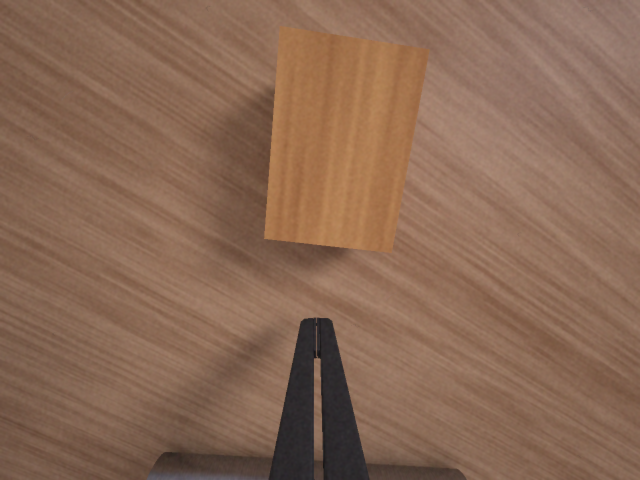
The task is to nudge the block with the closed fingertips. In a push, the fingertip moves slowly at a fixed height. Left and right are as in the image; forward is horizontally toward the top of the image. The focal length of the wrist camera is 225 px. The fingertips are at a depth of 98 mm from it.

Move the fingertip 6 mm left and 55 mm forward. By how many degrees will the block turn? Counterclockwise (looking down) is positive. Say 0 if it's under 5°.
-11

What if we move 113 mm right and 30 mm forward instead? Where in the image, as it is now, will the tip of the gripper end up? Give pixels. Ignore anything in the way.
(584, 253)

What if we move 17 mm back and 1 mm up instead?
(316, 357)
